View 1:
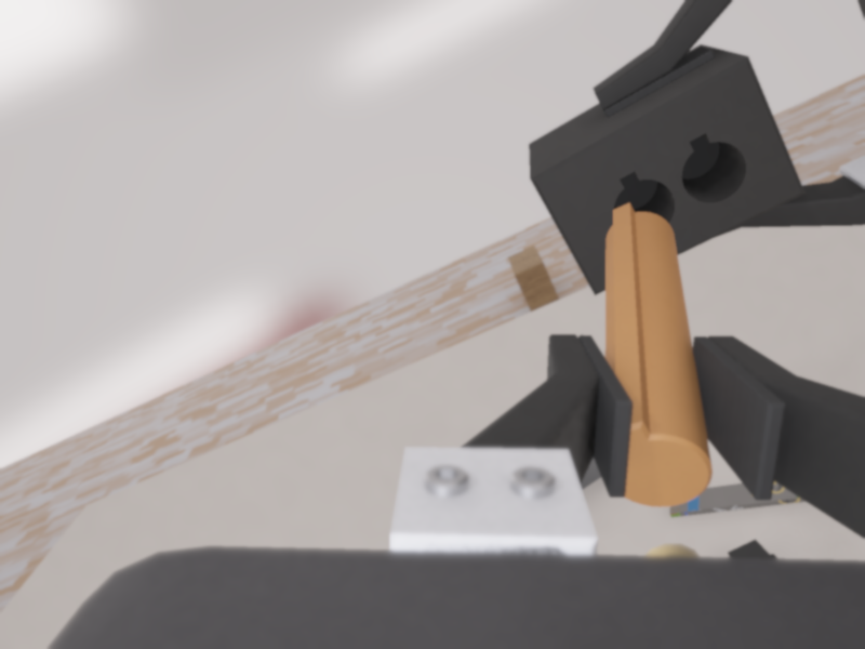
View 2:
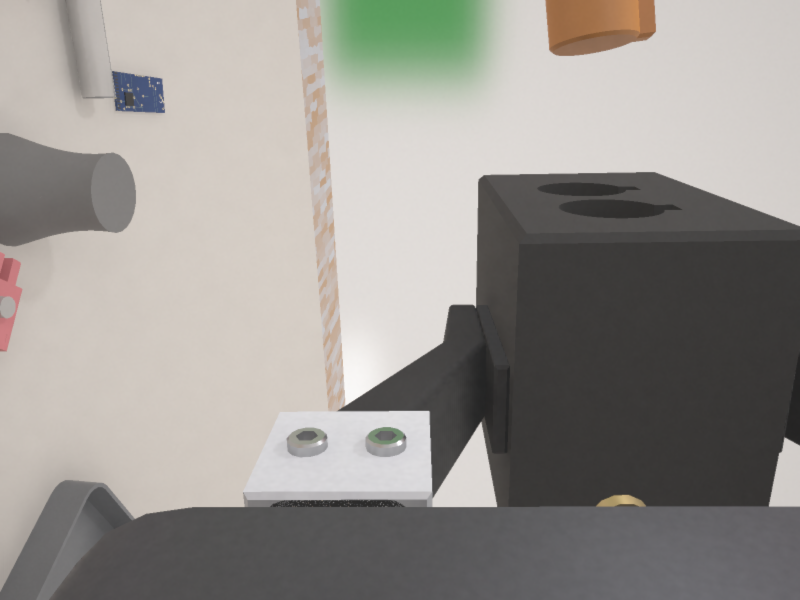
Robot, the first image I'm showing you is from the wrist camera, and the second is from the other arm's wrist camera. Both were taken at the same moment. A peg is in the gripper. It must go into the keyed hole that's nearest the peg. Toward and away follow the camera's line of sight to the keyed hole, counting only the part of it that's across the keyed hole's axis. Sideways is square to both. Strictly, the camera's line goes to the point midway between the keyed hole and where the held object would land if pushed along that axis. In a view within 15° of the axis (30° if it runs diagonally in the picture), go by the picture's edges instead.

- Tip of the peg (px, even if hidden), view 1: [639, 240]
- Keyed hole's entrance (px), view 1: [644, 208]
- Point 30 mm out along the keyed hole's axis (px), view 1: [664, 244]
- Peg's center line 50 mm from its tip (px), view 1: [649, 372]
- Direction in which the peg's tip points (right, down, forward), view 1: [0.20, -0.57, 0.80]
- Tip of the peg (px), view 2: [594, 45]
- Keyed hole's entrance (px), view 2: [580, 189]
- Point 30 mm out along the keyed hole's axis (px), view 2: [593, 13]
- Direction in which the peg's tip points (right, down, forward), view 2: [0.12, 0.98, 0.15]
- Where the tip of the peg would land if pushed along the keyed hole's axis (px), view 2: [583, 185]
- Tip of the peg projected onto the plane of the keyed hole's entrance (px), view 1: [625, 211]

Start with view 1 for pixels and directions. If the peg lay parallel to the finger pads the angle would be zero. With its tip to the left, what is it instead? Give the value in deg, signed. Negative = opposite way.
-10

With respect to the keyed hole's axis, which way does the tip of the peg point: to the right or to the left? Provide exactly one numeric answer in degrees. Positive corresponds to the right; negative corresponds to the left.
10

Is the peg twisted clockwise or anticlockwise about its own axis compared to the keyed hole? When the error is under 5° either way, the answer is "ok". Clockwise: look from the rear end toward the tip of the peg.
ok

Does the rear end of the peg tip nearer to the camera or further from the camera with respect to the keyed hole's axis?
Further

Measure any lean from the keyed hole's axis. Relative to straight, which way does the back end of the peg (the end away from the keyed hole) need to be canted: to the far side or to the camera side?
Camera side

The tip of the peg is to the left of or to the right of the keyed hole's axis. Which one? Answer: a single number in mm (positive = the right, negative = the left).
-4.5

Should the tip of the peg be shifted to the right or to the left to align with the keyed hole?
Right

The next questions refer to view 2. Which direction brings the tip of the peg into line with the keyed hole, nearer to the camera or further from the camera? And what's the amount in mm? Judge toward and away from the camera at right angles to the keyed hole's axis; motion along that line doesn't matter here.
Nearer, 4.8 mm

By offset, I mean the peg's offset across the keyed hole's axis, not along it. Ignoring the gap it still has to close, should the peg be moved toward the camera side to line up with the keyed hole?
Yes
